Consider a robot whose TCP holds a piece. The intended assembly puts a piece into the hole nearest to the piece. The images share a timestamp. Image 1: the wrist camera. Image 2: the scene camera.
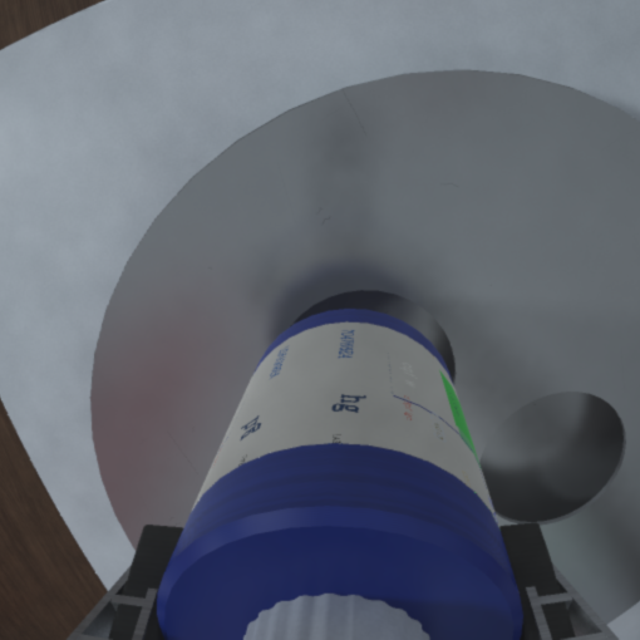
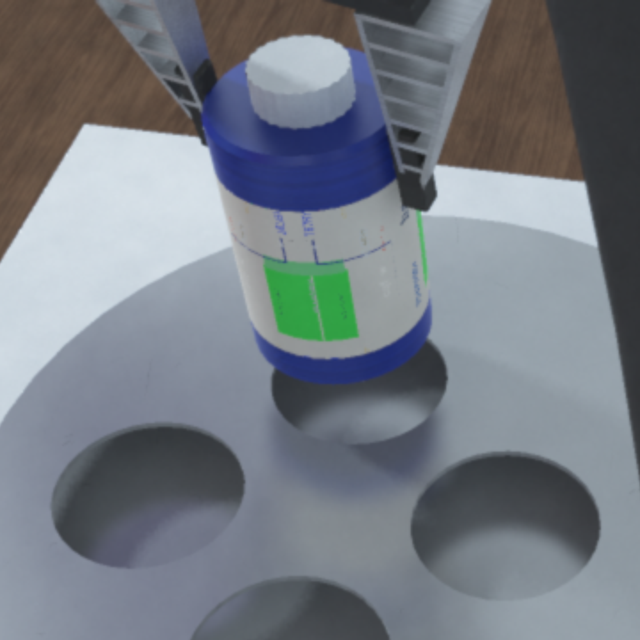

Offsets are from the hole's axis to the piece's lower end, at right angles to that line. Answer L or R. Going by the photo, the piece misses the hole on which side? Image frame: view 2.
L

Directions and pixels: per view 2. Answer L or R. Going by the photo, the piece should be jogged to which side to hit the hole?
R

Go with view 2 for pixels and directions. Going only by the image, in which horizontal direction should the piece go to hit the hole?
Rightward

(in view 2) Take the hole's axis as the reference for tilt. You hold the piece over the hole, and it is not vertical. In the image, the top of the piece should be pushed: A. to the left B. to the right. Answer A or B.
B

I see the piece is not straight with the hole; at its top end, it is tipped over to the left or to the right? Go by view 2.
It is tipped to the left.

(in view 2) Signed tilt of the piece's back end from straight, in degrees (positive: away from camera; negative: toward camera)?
+2°

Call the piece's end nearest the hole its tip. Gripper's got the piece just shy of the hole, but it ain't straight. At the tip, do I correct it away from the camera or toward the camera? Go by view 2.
Away

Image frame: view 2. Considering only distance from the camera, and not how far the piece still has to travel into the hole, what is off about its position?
It is too far from the camera

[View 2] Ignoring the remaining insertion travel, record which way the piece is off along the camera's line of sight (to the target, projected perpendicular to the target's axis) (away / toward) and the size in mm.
Away, 4.6 mm
